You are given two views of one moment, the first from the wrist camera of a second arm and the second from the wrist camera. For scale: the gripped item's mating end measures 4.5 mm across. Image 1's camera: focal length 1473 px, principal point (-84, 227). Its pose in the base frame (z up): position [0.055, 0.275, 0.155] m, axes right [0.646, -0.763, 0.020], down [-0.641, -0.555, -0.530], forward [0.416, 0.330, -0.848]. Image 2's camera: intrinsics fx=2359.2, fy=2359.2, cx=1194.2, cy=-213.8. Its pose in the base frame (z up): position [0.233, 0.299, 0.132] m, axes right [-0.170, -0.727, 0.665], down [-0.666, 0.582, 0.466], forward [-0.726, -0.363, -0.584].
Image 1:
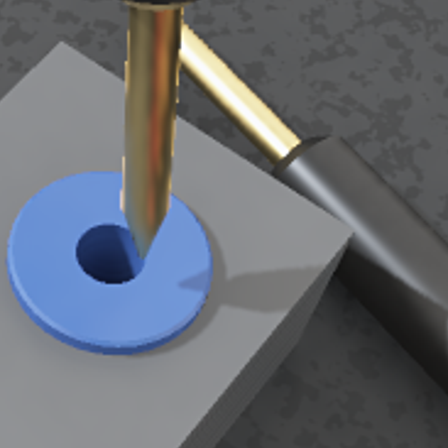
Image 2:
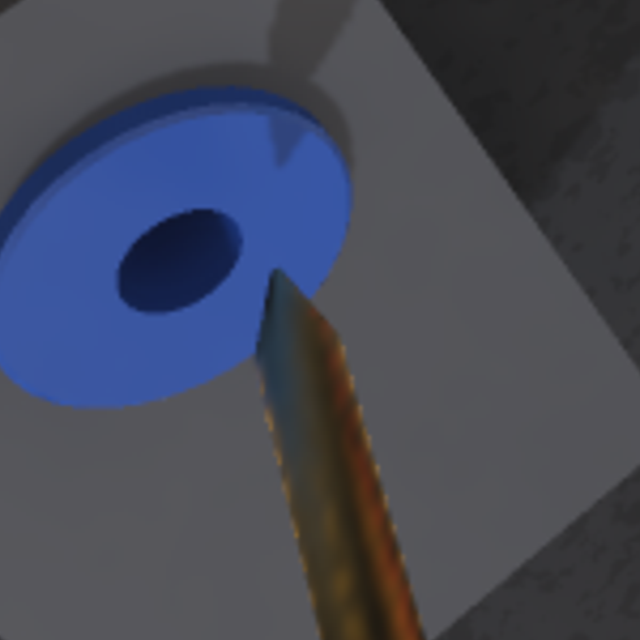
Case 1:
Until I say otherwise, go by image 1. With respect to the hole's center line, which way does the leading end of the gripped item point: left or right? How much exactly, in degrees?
right, 9°
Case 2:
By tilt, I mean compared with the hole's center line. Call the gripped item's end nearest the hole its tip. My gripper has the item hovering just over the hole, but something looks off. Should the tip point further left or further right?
Further left.
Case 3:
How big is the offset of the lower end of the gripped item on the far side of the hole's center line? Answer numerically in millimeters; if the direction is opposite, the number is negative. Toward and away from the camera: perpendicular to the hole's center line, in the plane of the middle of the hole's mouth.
-2.1
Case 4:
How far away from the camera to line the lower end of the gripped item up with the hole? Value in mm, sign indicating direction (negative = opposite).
+2.1
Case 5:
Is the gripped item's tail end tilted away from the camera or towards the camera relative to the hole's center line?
away
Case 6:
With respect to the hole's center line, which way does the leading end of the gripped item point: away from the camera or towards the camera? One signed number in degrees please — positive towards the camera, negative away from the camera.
+12
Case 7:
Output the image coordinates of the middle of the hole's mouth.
(110, 253)
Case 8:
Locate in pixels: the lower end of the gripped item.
(142, 256)
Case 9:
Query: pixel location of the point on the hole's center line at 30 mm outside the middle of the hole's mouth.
(157, 69)
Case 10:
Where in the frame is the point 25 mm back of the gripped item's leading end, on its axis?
(153, 50)
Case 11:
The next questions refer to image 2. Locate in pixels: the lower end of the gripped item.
(276, 272)
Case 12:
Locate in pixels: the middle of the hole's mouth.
(180, 261)
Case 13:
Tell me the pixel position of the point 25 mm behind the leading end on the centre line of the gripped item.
(363, 603)
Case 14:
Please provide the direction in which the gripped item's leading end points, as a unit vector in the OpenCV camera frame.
[-0.46, -0.49, 0.74]
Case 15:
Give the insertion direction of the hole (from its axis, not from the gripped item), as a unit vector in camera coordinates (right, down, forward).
[-0.66, -0.47, 0.58]
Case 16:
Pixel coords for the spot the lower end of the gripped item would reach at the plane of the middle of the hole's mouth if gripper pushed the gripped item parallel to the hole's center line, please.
(242, 227)
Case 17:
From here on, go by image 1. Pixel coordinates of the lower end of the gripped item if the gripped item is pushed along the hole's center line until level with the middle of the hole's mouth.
(135, 279)
